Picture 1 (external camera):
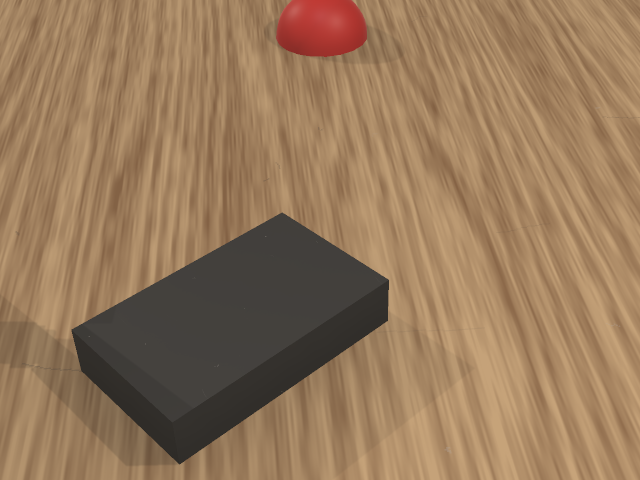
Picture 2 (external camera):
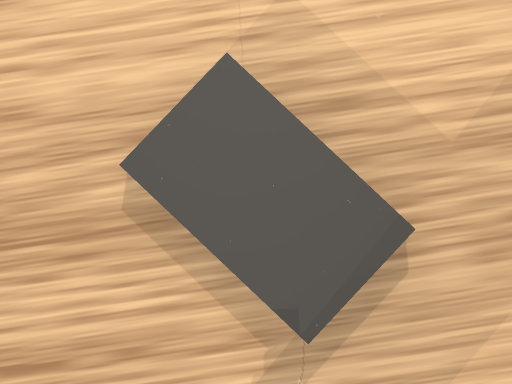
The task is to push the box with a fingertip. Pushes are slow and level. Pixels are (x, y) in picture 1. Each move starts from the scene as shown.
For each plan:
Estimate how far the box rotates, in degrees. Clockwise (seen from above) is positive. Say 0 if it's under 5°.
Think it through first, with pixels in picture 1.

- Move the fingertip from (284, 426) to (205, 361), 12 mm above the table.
Center of mass: (236, 325)
Looking along the push, its line passes 22 mm left of the center of mass.
Pushing on the left turns it clockwise.
Answer: 26

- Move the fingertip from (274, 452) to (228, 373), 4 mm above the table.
Center of mass: (236, 325)
Looking along the push, its line passes 11 mm left of the center of mass.
Pushing on the left turns it clockwise.
Answer: 25

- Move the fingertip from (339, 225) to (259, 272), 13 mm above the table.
Center of mass: (236, 325)
Looking along the push, its line passes 16 mm right of the center of mass.
Pushing on the right turns it counterclockwise.
Answer: -15

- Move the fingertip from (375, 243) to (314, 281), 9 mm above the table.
Center of mass: (236, 325)
Looking along the push, its line passes 1 mm left of the center of mass.
That leaves almost no lever to turn it.
Answer: 0

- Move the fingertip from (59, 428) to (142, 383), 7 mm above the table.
Center of mass: (236, 325)
The line of the push goes through the center of mass.
That leaves almost no lever to turn it.
Answer: 0

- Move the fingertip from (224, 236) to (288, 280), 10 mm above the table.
Center of mass: (236, 325)
Looking along the push, its line passes 33 mm left of the center of mass.
Pushing on the left turns it clockwise.
Answer: 28
